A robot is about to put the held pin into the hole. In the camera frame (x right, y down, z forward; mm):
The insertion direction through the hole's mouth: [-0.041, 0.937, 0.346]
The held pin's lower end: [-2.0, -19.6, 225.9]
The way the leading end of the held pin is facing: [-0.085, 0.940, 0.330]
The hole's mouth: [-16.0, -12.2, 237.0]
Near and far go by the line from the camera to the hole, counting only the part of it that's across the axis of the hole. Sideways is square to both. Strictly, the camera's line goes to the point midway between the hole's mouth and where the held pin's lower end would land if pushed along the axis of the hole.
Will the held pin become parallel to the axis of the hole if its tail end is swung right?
no
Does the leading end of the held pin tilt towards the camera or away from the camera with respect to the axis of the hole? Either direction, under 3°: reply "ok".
ok
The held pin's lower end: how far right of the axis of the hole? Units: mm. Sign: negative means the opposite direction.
13.3
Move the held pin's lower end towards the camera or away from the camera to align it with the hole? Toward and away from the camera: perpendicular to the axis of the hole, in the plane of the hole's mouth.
away
